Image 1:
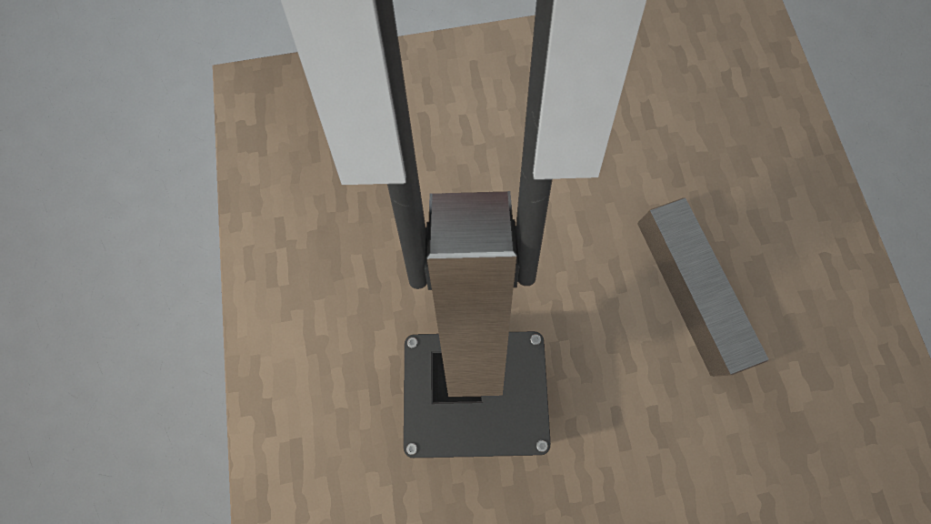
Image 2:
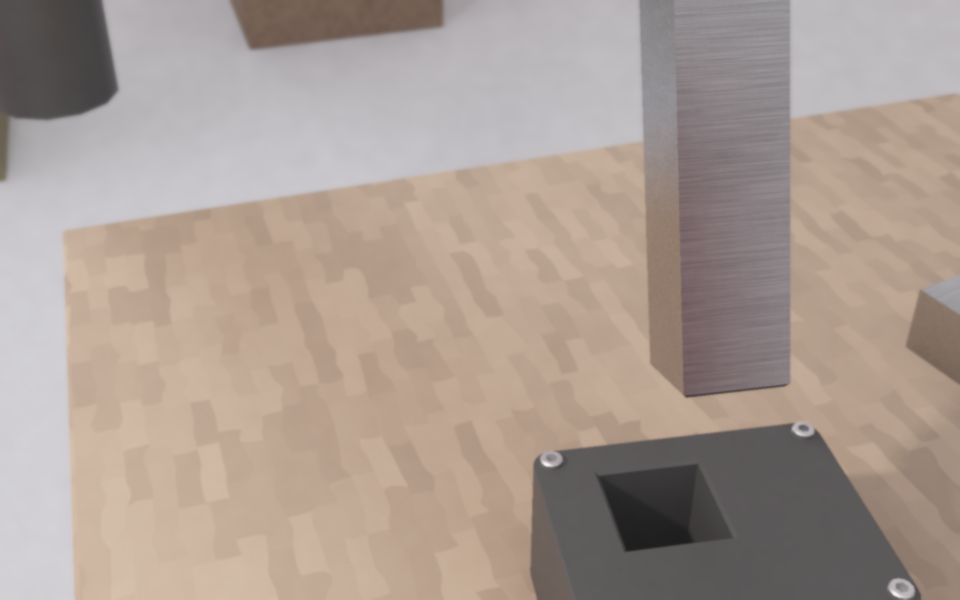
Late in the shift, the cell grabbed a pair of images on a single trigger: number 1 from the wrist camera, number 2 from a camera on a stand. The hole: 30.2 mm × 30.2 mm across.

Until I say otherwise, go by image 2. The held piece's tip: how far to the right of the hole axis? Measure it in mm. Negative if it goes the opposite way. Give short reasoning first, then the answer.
Tip at [717, 377], hole at [664, 503]
Gap along the axis ≈ 42.7 mm
Pushed straight in, it lands at [700, 495]
Its miss has a component of 35.4 px to the right
Scale that way ≈ 3.59 px/mm
Offset = 35.4 / 3.59 = 9.9 mm
Answer: 9.9
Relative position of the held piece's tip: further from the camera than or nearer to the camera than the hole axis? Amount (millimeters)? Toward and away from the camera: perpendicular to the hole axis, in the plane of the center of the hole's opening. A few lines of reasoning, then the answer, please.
Tip at [717, 377], hole at [664, 503]
Gap along the axis ≈ 42.7 mm
Pushed straight in, it lands at [700, 495]
Its miss has a component of 13.6 px further from the camera
Scale that way ≈ 2.45 px/mm
Offset = 13.6 / 2.45 = 5.6 mm
Answer: 5.6 mm further
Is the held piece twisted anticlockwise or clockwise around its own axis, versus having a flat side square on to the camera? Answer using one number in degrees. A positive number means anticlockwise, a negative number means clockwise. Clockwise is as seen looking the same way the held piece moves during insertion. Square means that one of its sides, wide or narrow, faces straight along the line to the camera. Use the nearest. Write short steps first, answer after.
Across its tip, its midline runs from [670, 382] to [764, 371]
Square to the camera, that would run from [667, 377] to [768, 377]
So it's rolled about 20° anticlockwise
Answer: 20
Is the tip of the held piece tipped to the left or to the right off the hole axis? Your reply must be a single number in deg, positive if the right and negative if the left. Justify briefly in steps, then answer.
Tip at [717, 377]
50 mm back along its center line: [714, 189]
If it were straight, that would be at [741, 212]
The difference has a component of 29.0 px to the left
At about 4.14 px/mm, that's 29.0 / 4.14 = 7.0 mm
Its rear end leans asin(7.0 / 50) = 8° that way, so its tip points to the right
Answer: 8
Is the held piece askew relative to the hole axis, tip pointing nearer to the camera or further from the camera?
nearer
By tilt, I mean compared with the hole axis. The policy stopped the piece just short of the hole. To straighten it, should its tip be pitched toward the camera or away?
Its tip should be pitched away from the camera.
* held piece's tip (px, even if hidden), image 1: [474, 371]
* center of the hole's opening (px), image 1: [456, 376]
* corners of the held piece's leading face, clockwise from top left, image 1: [450, 349], [497, 348], [500, 394], [450, 395]
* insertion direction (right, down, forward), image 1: [0.01, 0.26, 0.97]
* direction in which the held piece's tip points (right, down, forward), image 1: [0.02, 0.58, 0.82]
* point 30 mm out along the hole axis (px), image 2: [673, 421]
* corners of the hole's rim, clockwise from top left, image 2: [598, 473], [698, 461], [733, 535], [626, 549]
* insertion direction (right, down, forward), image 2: [0.00, 0.83, 0.56]
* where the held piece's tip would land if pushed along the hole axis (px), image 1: [474, 374]
